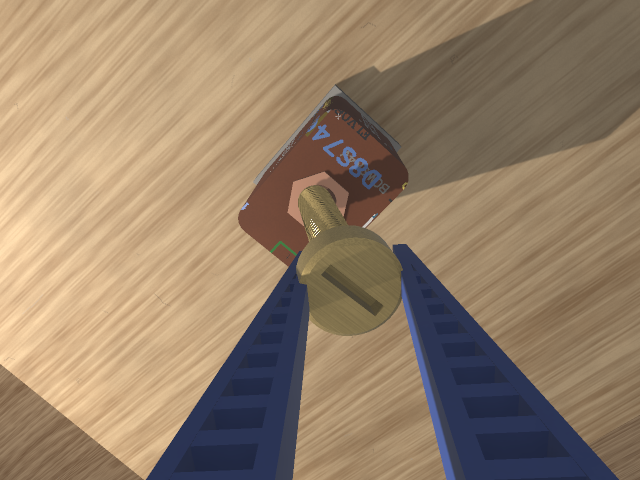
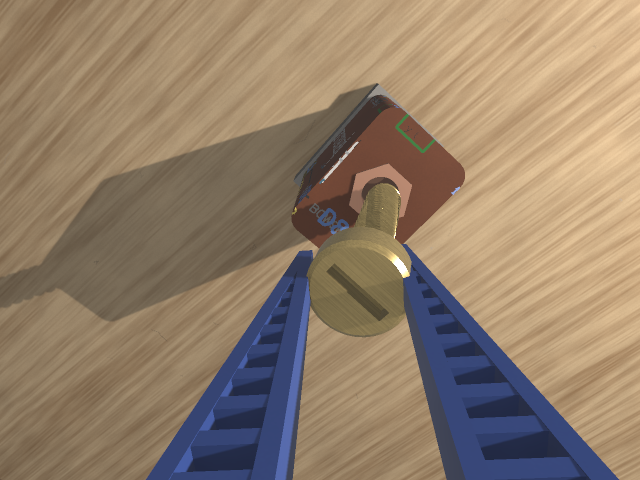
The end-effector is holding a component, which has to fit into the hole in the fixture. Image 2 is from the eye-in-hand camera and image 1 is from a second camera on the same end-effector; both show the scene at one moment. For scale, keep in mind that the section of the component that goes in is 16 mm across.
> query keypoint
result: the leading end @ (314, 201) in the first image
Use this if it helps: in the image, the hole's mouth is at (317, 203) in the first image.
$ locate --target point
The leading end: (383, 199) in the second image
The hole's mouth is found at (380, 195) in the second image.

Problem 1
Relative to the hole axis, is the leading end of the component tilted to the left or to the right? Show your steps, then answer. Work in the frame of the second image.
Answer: Leading end at (383, 199)
50 mm back along its center line: (373, 237)
If it were straight, that would be at (395, 236)
The difference has a component of 21.4 px to the left
At about 2.79 px/mm, that's 21.4 / 2.79 = 7.7 mm
Its back end leans asin(7.7 / 50) = 9° that way, so its leading end points to the right
Final answer: right
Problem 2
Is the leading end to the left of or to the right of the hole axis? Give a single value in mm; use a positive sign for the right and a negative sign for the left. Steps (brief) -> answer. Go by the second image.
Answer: Leading end at (383, 199), hole at (380, 195)
Gap along the axis ≈ 2.2 mm
Pushed straight in, it lands at (383, 198)
Its miss has a component of 2.1 px to the right
Scale that way ≈ 2.2 px/mm
Offset = 2.1 / 2.2 = 1.0 mm
Final answer: +1.0
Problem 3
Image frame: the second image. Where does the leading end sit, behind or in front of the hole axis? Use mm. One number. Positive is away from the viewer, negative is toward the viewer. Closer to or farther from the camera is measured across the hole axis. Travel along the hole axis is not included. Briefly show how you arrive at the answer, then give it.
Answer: The second image: leading end at (383, 199), hole at (380, 195)
The first image: leading end at (314, 201), hole at (317, 203)
Let g be the gap along the axis, d the offset away from the second image's camera, and s the offset to the right in the second image
s ≈ 0.9 mm
In the second image it looks 2.3 mm out along the axis: 0.27 g + 0.96 d - 0.01 s = 2.3
In the first image it looks -0.5 mm out along the axis: 0.28 g - 0.86 d + 0.43 s = -0.5
Solving: g = 2.3 mm, d = 1.8 mm
Final answer: +1.8
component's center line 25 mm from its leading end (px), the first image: (321, 217)
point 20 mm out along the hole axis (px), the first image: (316, 215)
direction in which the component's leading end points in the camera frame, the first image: [-0.12, -0.33, 0.93]
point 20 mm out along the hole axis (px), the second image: (384, 207)
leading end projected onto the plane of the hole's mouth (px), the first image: (314, 200)
